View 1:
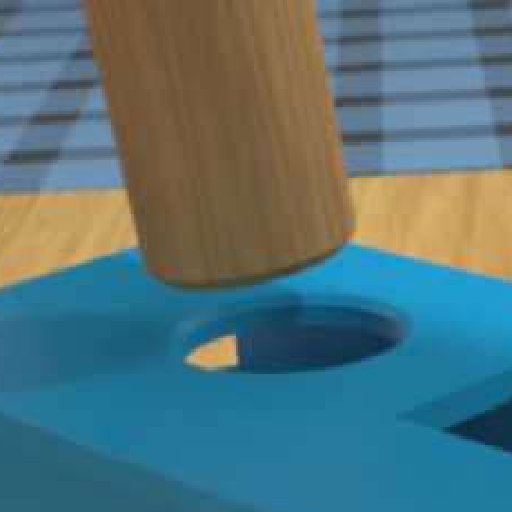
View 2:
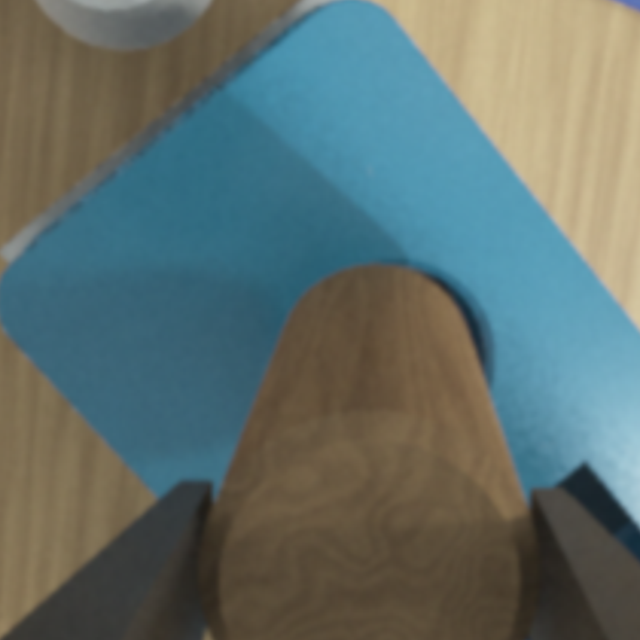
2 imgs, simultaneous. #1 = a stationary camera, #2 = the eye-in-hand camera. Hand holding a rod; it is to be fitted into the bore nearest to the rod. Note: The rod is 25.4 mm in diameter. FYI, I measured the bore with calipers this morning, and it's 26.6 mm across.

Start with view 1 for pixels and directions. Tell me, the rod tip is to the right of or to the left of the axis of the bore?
left

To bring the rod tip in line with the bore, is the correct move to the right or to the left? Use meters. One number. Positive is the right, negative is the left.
0.0036

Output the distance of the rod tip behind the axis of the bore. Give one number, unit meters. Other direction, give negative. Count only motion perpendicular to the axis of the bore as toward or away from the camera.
0.0025

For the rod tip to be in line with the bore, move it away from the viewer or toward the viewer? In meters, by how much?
0.0025 m toward

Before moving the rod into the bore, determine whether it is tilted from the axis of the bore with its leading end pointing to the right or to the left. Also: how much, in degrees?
7° right

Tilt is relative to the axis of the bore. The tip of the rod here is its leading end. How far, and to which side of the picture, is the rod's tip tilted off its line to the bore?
7° to the right
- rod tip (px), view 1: (253, 259)
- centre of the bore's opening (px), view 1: (290, 331)
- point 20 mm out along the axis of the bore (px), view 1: (277, 164)
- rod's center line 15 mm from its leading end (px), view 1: (226, 134)
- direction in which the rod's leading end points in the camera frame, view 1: [0.19, 0.90, 0.39]
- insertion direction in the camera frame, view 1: [0.06, 0.91, 0.41]
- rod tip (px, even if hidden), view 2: (375, 357)
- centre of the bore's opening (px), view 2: (393, 361)
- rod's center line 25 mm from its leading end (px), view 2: (374, 401)
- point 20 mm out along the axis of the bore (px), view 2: (414, 398)
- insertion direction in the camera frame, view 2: [-0.14, -0.17, 0.98]
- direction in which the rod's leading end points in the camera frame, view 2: [-0.01, -0.14, 0.99]
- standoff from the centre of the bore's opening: 0.0083 m
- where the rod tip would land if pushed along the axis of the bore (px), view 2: (367, 343)
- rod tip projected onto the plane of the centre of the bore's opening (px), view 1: (258, 326)
